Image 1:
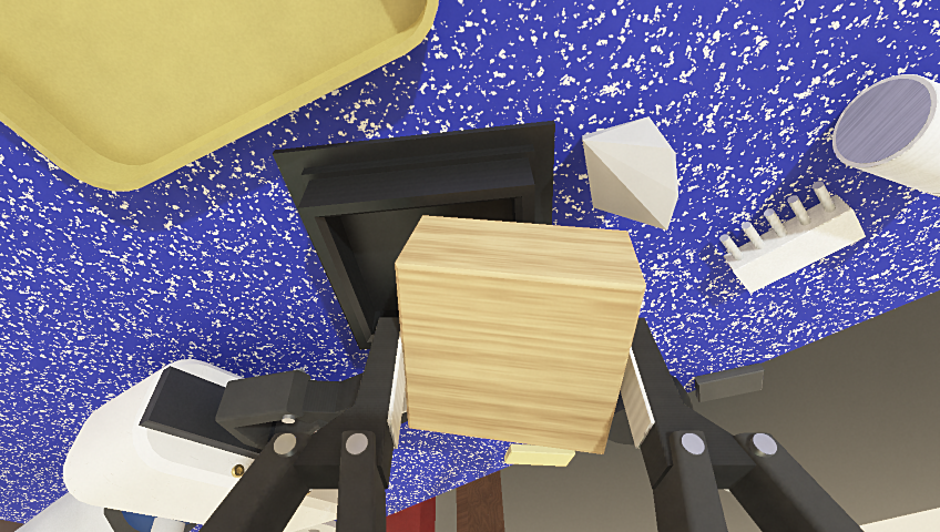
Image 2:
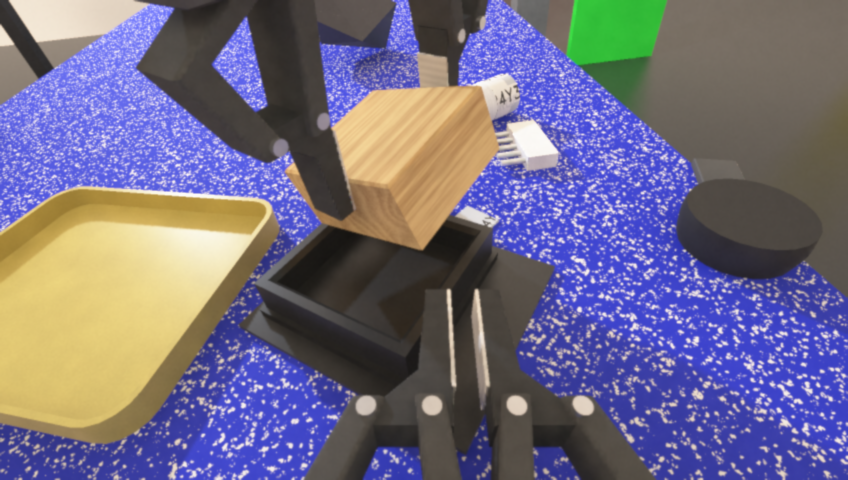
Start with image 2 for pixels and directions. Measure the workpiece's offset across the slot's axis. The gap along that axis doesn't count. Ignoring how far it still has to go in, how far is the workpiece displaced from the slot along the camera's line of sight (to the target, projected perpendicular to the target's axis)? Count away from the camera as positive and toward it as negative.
+21 mm

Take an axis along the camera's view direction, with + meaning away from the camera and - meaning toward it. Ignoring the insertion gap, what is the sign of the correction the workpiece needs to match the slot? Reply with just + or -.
-

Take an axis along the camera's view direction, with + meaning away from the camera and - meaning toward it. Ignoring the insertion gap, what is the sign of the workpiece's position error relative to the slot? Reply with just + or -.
+

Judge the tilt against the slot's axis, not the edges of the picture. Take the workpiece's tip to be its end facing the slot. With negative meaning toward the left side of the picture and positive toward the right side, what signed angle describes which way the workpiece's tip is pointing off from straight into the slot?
+17°

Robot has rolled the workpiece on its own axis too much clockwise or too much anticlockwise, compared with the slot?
clockwise

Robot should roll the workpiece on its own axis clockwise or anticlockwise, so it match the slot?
anticlockwise

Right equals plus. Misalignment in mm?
16 mm

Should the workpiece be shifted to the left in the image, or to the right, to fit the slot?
It should be shifted to the left.
